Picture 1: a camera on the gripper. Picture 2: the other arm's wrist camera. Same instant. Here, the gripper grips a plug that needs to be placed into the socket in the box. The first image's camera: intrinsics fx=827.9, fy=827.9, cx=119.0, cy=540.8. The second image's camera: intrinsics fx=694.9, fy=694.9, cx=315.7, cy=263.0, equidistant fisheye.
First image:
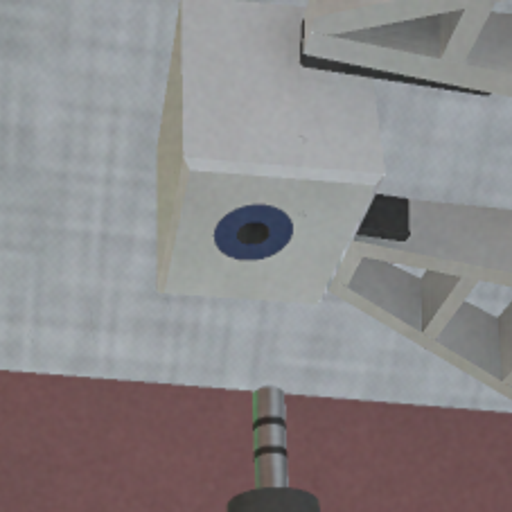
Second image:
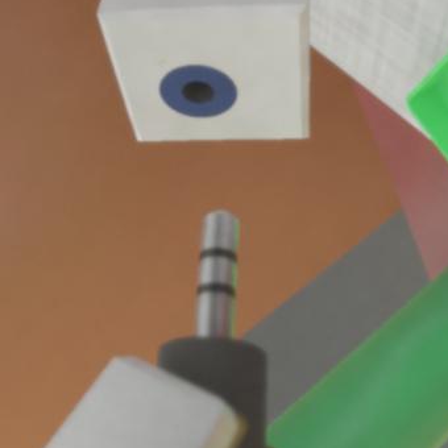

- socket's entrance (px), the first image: [253, 233]
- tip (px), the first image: [268, 390]
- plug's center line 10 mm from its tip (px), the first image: [271, 471]
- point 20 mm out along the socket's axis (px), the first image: [261, 384]
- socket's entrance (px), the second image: [198, 92]
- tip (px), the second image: [221, 217]
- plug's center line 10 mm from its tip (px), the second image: [214, 313]
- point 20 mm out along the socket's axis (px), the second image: [179, 245]
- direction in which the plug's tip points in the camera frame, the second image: [-0.01, -0.89, 0.46]
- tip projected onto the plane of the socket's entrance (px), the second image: [233, 79]
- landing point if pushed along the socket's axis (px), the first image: [260, 260]

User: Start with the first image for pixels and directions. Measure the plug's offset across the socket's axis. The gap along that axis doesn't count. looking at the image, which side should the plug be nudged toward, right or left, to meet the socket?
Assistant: left

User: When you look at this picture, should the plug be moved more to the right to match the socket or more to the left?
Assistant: left

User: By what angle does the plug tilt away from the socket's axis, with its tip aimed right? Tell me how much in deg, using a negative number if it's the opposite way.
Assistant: 1

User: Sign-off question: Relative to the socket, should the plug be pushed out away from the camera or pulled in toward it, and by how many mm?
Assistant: In toward the camera, 4.6 mm

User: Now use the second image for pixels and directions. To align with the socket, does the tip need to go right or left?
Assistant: left

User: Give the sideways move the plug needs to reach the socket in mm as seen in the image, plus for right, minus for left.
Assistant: -3.8 mm
